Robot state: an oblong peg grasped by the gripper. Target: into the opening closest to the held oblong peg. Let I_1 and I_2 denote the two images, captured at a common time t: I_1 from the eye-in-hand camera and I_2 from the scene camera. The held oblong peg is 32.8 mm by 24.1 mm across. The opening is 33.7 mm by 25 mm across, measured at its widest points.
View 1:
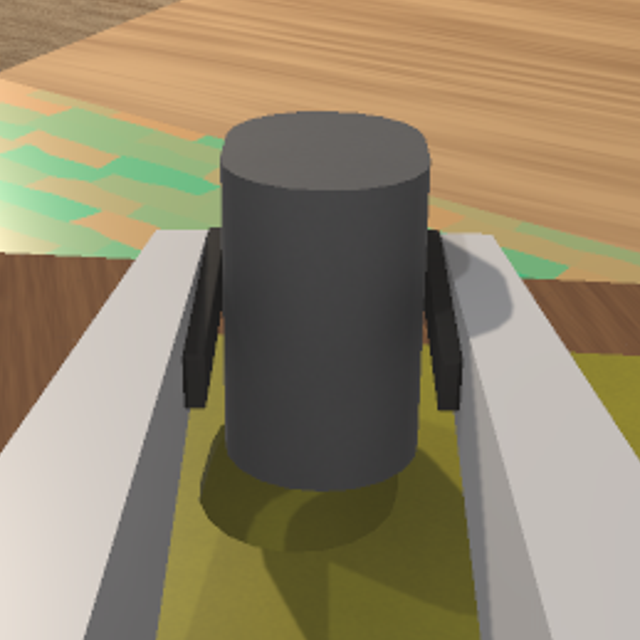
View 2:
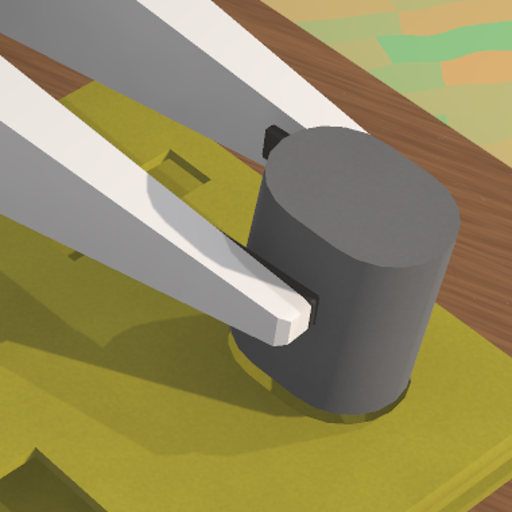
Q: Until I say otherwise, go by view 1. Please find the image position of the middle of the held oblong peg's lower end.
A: [321, 423]

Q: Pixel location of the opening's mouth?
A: [301, 467]

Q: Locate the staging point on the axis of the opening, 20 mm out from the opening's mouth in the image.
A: [302, 333]

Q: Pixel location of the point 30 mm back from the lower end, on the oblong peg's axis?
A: [325, 202]

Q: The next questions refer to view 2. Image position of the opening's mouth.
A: [318, 355]

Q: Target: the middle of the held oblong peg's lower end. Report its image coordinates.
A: [319, 343]

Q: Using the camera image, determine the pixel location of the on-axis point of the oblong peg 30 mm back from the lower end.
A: [353, 224]

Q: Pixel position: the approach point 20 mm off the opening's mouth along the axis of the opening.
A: [331, 272]

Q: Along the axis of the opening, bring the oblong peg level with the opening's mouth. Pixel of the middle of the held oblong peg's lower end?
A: [315, 367]

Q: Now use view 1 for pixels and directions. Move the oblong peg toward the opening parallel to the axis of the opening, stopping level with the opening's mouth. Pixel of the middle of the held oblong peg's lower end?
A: [321, 461]

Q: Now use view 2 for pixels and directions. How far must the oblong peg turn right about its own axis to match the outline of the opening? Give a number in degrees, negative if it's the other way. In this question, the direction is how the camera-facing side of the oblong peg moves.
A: -5

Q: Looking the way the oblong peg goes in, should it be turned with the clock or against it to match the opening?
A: With it

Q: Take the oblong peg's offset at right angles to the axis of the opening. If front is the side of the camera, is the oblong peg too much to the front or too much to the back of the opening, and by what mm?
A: Too much to the front, 2.9 mm.

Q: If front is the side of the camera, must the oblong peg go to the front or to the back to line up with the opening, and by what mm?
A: To the back, 2.9 mm.

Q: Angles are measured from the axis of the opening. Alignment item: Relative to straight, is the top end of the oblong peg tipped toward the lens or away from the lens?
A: The top end is tipped 3° toward the lens.

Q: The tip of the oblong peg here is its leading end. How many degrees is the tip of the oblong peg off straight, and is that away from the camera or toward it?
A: 3°, away from the camera

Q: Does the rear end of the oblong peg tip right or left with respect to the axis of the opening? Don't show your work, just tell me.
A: Right

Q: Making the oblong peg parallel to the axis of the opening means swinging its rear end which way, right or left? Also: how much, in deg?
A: Left, 4 degrees

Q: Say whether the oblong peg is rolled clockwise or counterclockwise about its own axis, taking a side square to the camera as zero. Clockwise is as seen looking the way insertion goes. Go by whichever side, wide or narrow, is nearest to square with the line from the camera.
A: Clockwise
